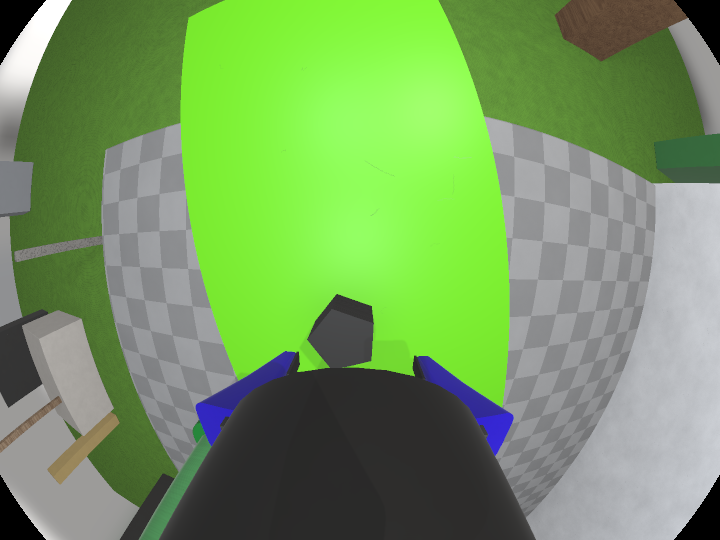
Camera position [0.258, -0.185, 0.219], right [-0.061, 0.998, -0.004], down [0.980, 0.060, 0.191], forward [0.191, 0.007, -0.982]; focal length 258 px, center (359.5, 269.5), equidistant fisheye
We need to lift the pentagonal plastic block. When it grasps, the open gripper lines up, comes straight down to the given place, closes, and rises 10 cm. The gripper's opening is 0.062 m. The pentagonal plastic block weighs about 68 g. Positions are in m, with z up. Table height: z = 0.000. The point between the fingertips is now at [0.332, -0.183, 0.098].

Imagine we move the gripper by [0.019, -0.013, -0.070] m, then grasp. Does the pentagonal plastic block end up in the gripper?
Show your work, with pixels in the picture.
Open fingertips: [303, 333] and [379, 336]
Their height above the table: 0.028 m
Way in: clear.
The fingers overlap it by 0.012 m from their tips.
Width at the pads: 0.050 m
Once gripped, the pads press on it head-on.
Weight: about 68 g
Center of mass: [344, 331], 0.003 m horizontally from the middle of where it's gripped
The pads can hold that.
Answer: Yes.

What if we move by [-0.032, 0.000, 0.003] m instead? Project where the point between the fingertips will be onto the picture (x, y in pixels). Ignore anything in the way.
[359, 308]

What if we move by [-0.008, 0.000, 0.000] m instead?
[357, 349]

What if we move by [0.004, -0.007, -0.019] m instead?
[345, 350]

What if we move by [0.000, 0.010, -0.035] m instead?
[372, 334]
